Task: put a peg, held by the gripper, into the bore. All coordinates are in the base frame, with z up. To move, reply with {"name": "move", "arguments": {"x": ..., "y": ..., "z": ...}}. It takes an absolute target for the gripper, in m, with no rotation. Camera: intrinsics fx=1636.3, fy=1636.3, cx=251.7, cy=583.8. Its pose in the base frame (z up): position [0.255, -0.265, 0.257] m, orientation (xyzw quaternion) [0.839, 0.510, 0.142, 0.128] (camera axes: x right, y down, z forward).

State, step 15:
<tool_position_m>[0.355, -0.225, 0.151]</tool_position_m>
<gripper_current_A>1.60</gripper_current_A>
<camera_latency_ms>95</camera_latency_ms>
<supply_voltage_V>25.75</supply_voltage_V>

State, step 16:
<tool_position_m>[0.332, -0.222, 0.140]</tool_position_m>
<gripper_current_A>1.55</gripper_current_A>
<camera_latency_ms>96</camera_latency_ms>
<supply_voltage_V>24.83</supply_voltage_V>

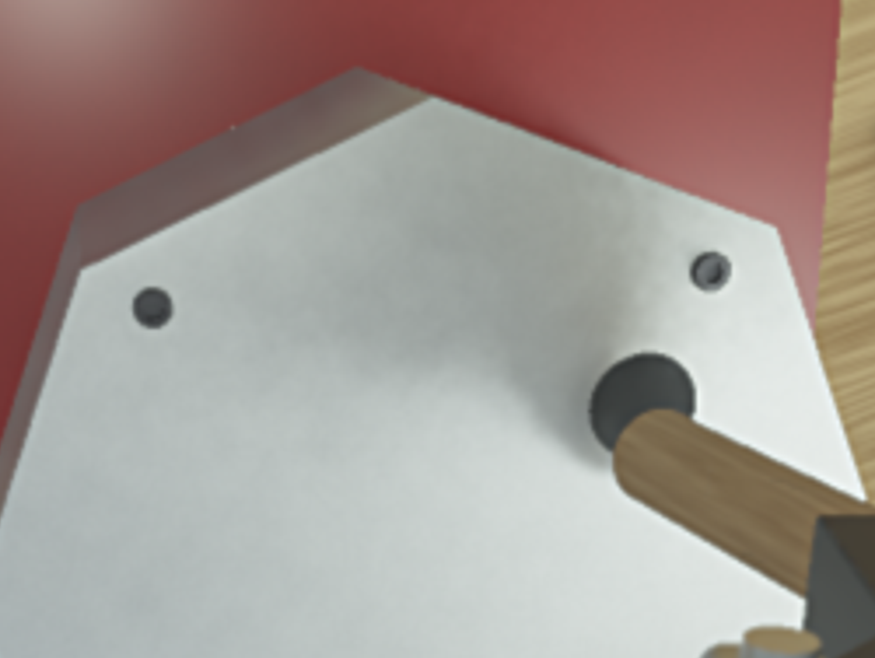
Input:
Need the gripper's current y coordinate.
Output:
-0.222
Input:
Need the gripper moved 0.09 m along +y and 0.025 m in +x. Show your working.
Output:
Now at [0.332, -0.222, 0.140]
Move by [0.025, 0.090, 0.000]
x: 0.332 + 0.025 = 0.357
y: -0.222 + 0.090 = -0.132
z: 0.140 + 0.000 = 0.140
=> {"name": "move", "arguments": {"x": 0.357, "y": -0.132, "z": 0.140}}
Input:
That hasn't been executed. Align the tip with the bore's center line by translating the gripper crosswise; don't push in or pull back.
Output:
{"name": "move", "arguments": {"x": 0.329, "y": -0.220, "z": 0.140}}
